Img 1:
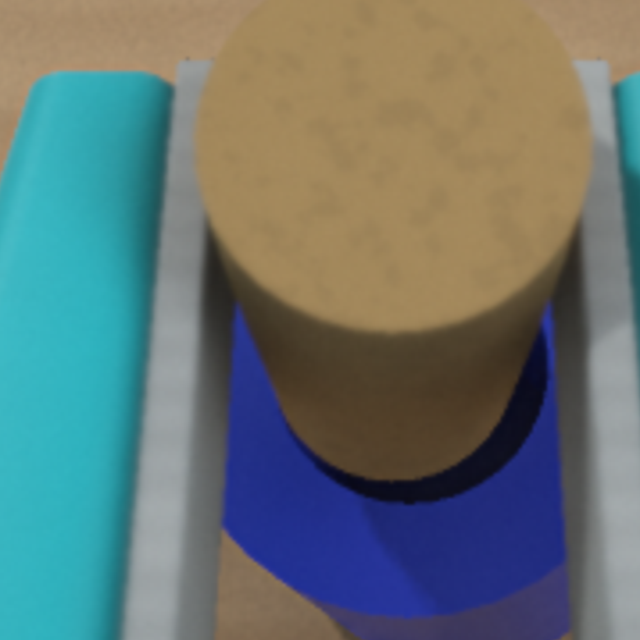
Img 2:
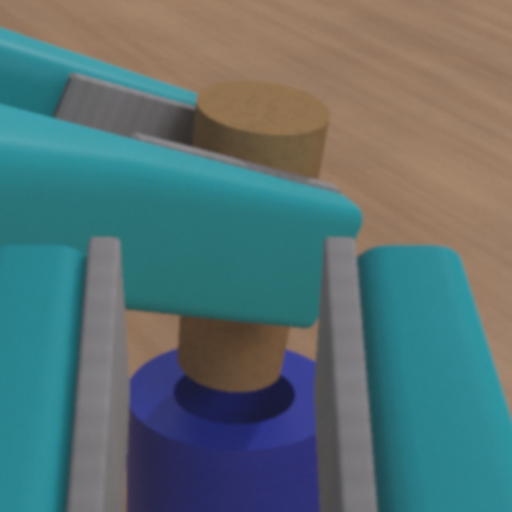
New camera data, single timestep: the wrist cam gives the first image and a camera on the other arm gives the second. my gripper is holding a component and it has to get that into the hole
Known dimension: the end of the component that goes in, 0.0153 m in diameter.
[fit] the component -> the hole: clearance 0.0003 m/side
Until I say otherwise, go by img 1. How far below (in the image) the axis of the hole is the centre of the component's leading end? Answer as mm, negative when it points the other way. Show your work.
Leading end at (393, 357), hole at (410, 362)
Gap along the axis ≈ 4.3 mm
Pushed straight in, it lands at (400, 372)
Its miss has a component of 9.2 px toward the bottom of the picture
Scale that way ≈ 17.41 px/mm
Offset = 9.2 / 17.41 = 0.5 mm
Answer: 0.5
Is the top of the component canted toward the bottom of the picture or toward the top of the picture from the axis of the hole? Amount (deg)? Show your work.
Leading end at (393, 357)
30 mm back along its center line: (393, 184)
If it were straight, that would be at (326, 218)
The difference has a component of 33.2 px toward the top of the picture
At about 22.53 px/mm, that's 33.2 / 22.53 = 1.5 mm
Its top leans asin(1.5 / 30) = 3° that way, so its leading end points toward the bottom of the picture
Answer: up, 3°
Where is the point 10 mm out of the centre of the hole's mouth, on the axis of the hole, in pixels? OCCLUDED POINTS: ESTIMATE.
(393, 325)
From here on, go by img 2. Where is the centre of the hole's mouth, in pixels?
(234, 392)
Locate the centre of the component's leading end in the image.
(229, 362)
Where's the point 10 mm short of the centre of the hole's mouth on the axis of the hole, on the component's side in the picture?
(236, 323)
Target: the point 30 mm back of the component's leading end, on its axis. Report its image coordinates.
(257, 152)
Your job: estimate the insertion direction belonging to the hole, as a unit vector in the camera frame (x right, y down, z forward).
[-0.02, 0.94, 0.34]
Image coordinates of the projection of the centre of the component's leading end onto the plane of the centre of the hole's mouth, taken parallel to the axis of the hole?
(228, 391)
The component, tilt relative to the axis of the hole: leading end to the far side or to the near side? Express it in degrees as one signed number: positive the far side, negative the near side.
3
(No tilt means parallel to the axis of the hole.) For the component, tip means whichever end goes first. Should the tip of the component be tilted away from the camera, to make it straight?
No
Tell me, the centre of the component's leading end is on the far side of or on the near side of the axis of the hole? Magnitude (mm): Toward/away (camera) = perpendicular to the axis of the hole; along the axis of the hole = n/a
far side, 0.3 mm
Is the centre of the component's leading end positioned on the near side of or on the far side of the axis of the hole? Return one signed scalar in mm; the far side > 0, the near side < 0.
0.3
